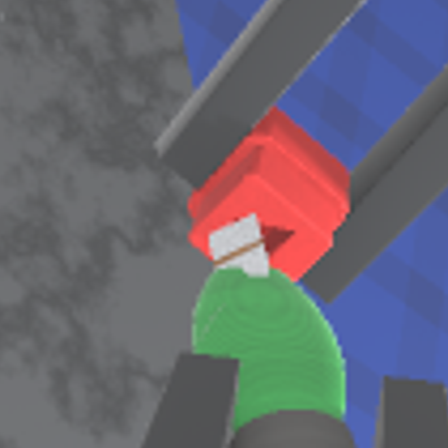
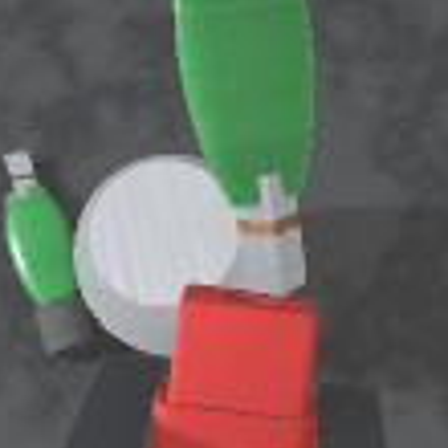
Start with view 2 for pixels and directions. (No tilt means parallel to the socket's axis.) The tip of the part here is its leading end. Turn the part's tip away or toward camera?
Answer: toward
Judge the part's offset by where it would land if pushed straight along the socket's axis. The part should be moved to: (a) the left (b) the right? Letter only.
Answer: a
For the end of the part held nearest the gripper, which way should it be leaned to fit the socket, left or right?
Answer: right
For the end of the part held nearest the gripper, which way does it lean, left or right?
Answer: left
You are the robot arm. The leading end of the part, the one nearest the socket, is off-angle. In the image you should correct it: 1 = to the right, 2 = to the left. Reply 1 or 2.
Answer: 2
